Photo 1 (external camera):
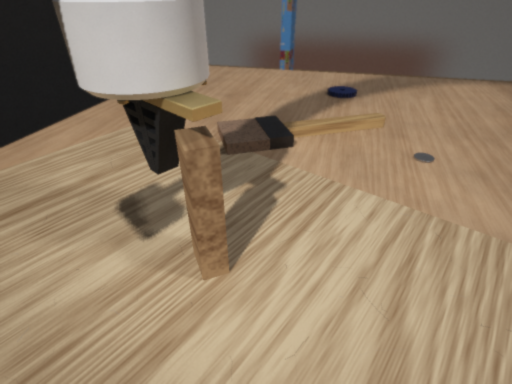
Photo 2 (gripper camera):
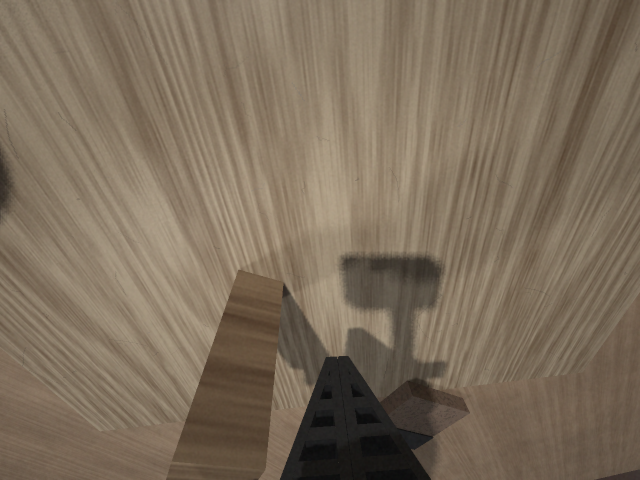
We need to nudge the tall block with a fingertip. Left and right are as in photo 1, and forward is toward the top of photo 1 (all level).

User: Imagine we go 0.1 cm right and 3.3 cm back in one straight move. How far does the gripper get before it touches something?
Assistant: About 0.9 cm
